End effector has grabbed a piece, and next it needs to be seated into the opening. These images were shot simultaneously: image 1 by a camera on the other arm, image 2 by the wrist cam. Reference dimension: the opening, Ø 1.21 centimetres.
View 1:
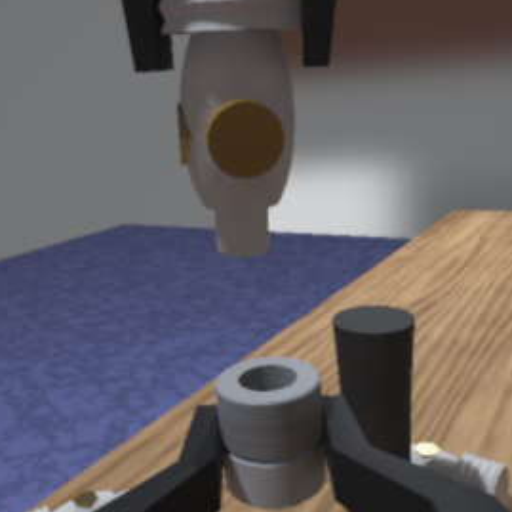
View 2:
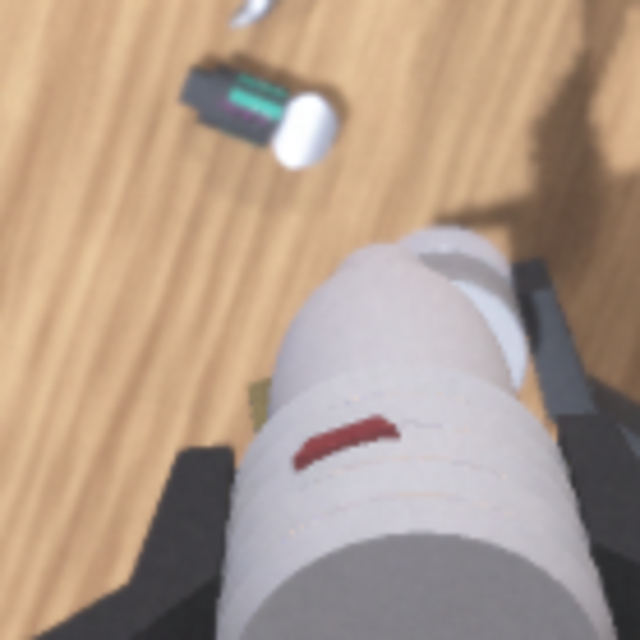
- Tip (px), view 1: [243, 249]
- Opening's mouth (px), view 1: [267, 377]
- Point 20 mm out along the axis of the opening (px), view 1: [259, 283]
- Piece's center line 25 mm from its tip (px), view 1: [238, 136]
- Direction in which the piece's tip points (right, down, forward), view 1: [0.04, 0.95, 0.32]
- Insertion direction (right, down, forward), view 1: [0.08, 0.97, 0.24]
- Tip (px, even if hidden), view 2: [381, 290]
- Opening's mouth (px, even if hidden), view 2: [445, 358]
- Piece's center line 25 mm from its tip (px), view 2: [391, 397]
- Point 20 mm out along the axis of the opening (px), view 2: [447, 425]
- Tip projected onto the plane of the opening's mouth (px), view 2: [387, 228]
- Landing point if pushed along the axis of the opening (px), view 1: [251, 343]
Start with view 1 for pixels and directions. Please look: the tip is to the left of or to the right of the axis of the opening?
Left
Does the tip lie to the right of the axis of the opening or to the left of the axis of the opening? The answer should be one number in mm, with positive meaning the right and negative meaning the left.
-2.8
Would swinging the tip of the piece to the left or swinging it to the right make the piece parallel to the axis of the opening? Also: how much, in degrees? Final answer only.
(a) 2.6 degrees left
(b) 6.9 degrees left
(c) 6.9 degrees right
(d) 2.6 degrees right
d
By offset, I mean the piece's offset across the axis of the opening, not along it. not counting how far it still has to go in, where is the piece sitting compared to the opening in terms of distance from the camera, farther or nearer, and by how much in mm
farther, 19.1 mm
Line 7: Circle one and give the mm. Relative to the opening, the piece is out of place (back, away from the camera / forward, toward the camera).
Back, away from the camera, 19.1 mm
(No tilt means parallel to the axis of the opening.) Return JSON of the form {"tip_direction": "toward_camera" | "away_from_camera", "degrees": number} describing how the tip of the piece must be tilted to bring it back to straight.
{"tip_direction": "toward_camera", "degrees": 5.2}
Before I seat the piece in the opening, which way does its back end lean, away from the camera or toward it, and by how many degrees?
Toward the camera, by 5.2 degrees.
